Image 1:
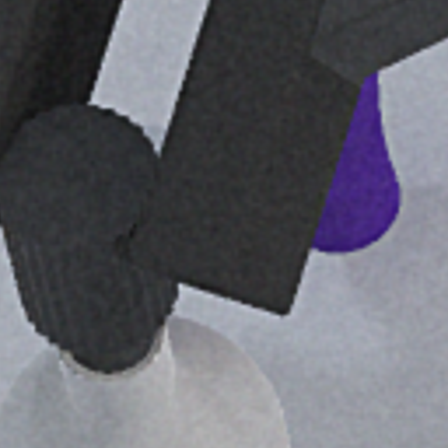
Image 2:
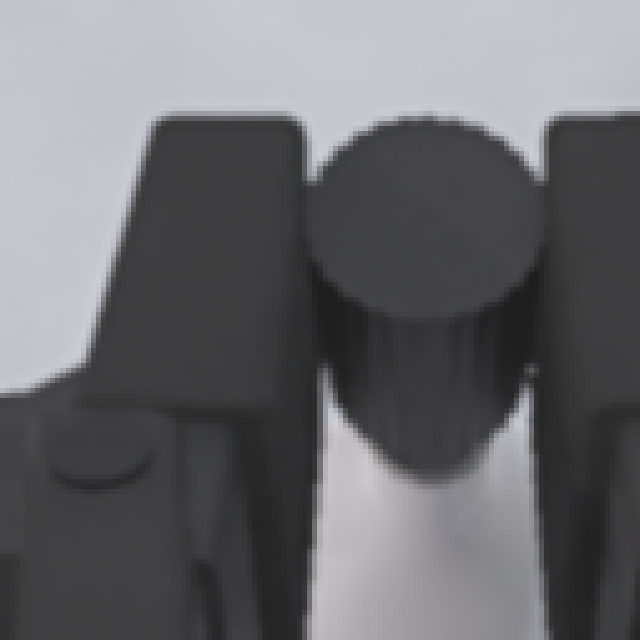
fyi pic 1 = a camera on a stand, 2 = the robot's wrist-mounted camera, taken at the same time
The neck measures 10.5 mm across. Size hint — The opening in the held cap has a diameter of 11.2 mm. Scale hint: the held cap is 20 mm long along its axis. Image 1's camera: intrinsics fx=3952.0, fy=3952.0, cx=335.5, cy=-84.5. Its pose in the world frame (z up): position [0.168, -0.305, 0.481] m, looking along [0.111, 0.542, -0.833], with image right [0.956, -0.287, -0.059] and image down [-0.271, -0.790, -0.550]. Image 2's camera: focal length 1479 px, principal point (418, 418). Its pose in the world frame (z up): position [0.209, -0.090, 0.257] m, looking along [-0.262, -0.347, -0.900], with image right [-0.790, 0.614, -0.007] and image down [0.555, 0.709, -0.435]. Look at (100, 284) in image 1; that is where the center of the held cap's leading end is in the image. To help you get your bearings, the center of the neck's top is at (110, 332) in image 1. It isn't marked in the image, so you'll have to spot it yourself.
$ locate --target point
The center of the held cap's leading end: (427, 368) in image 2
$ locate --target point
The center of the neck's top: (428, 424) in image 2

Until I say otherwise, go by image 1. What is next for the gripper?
It's lined up and straight, so guide it straight on.
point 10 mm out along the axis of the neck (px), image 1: (98, 282)
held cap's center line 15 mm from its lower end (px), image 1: (82, 204)
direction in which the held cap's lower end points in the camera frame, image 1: [0.06, 0.55, 0.83]
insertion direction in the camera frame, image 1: [0.06, 0.55, 0.83]
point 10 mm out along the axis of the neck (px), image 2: (428, 364)
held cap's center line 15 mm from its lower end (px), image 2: (426, 258)
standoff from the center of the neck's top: 9.5 mm
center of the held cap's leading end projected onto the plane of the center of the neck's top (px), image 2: (427, 425)
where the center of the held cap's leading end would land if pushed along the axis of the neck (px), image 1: (111, 332)
